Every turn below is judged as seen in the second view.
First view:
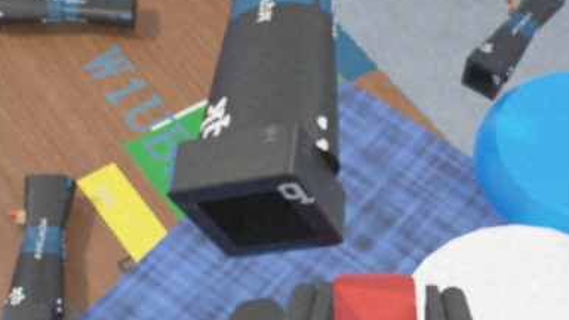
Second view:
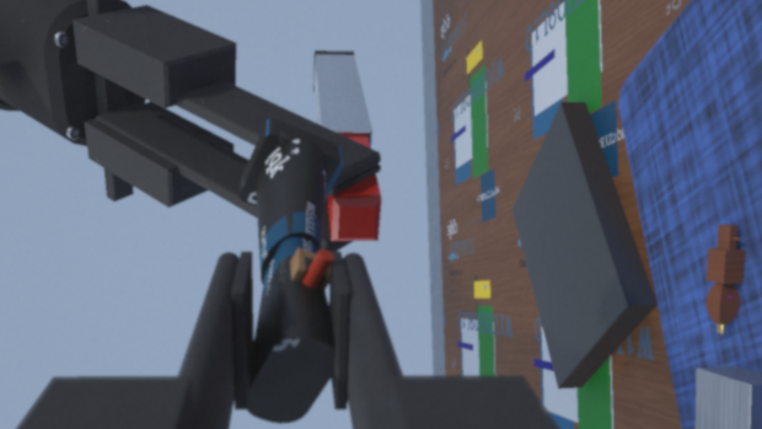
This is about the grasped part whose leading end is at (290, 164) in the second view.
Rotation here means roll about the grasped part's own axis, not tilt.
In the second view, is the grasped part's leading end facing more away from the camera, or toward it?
away
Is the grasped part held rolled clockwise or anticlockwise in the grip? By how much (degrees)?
23° clockwise
